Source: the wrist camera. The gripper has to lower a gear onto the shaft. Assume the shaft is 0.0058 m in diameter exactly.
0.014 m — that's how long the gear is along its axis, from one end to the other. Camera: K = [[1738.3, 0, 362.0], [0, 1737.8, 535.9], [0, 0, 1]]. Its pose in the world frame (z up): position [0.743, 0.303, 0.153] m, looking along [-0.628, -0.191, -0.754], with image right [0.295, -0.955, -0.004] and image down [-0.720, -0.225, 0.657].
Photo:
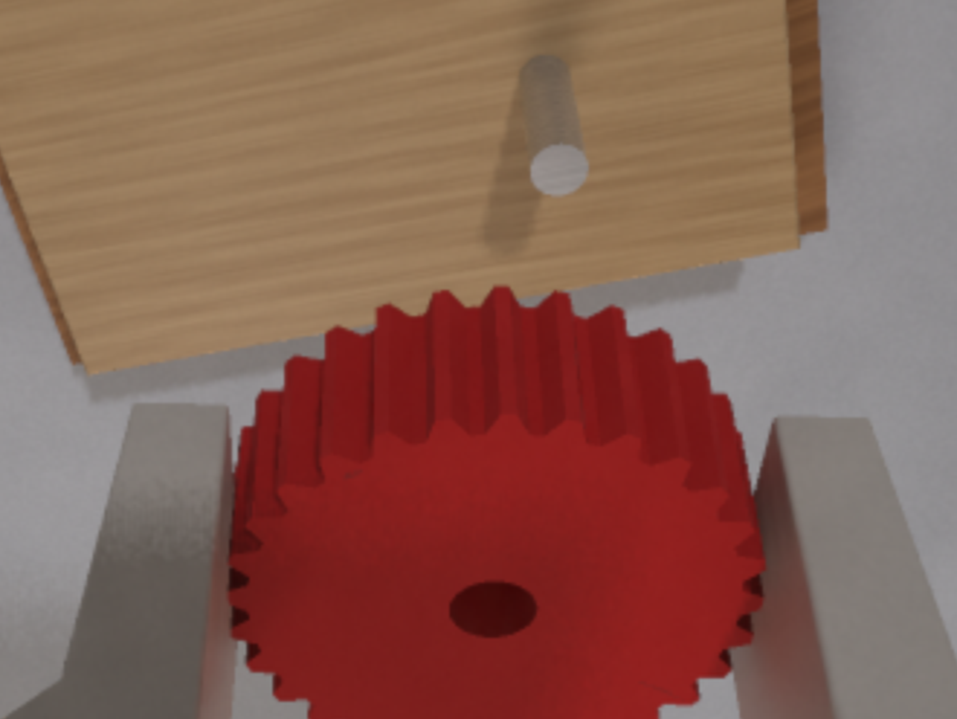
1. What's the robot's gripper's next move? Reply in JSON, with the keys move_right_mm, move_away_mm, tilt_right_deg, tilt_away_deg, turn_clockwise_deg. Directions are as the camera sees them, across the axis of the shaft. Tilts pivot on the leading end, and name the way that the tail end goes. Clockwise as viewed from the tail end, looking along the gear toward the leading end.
{"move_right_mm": 9.7, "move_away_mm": -1.3, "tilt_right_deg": 2, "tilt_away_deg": -7, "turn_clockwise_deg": 0}
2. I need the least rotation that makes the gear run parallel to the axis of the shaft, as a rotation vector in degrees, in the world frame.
[-1, 7, 0]
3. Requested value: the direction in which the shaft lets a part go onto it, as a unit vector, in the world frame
[0.00, 0.00, -1.00]
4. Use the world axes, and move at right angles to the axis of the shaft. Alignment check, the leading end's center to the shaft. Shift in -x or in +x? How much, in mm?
+x, 5.5 mm
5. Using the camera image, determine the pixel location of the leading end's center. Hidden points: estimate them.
(487, 482)
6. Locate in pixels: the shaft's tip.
(559, 170)
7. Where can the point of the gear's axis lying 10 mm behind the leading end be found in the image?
(491, 575)
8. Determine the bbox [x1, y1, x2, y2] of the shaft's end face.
[530, 144, 588, 195]
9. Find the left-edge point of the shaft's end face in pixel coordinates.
(530, 174)
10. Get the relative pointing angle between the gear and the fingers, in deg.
0 degrees
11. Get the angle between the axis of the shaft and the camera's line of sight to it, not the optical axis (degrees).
30 degrees
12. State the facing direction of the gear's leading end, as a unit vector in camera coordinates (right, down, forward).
[0.02, -0.74, 0.67]
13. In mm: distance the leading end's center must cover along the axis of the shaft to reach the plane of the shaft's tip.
46.0 mm
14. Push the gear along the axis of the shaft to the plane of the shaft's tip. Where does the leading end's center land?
(464, 194)
